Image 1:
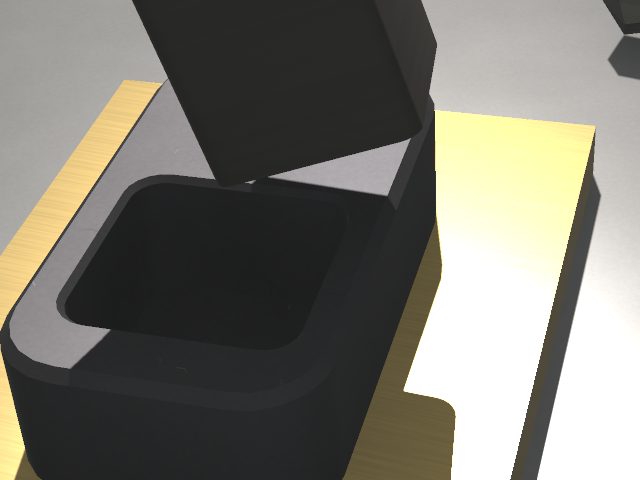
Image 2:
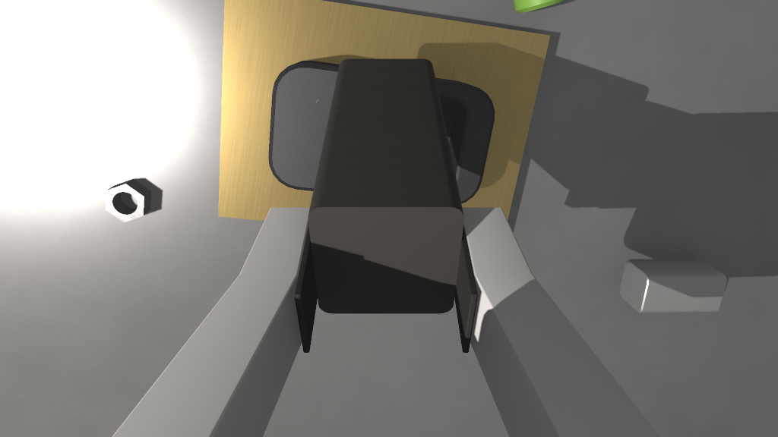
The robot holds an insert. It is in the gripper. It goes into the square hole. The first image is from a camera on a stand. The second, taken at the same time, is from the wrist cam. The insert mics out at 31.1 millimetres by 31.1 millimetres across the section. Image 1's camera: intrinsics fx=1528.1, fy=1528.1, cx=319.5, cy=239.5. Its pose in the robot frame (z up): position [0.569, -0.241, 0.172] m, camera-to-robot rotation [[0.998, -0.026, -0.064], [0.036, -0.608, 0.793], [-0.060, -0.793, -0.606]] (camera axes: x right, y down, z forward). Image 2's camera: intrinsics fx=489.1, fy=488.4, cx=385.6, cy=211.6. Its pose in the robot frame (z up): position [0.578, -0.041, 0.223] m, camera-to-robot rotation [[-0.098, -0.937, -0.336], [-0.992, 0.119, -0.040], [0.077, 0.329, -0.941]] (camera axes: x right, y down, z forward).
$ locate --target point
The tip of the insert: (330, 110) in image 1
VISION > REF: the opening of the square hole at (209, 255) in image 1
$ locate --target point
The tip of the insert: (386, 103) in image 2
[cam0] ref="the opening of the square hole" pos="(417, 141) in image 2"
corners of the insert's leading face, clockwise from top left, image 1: (251, 88), (438, 36), (421, 136), (213, 190)
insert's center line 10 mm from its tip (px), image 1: (305, 51)
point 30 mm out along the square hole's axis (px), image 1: (187, 81)
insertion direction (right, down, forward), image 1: [0.06, 0.79, 0.61]
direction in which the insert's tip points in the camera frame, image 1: [0.35, 0.81, 0.47]
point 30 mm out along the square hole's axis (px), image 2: (430, 159)
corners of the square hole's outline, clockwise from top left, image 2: (379, 89), (470, 102), (453, 189), (367, 180)
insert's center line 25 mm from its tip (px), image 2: (386, 138)
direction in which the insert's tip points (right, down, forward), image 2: [0.00, -0.61, 0.80]
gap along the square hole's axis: 16.8 mm
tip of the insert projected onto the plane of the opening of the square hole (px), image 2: (382, 97)
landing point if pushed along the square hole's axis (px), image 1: (336, 203)
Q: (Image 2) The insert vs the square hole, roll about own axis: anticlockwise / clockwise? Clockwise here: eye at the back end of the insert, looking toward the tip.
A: anticlockwise
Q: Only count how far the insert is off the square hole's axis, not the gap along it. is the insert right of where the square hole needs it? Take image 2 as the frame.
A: no
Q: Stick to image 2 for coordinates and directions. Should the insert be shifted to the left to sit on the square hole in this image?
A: No
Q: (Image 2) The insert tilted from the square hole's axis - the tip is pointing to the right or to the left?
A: right
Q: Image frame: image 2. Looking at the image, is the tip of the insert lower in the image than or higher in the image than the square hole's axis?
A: higher
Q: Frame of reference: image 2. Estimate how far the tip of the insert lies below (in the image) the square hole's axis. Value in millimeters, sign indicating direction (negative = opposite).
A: -17.1
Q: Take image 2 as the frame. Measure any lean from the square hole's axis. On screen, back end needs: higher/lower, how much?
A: Higher, 18.0°
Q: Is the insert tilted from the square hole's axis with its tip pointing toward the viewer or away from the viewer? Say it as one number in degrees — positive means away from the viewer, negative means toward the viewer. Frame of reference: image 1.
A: -8.3
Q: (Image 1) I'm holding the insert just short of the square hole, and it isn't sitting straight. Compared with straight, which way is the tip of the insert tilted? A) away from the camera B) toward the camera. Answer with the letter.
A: B
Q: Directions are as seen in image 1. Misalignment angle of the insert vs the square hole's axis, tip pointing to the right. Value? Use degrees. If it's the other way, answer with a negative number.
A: +16.7
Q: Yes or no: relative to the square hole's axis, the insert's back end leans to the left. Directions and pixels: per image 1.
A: yes
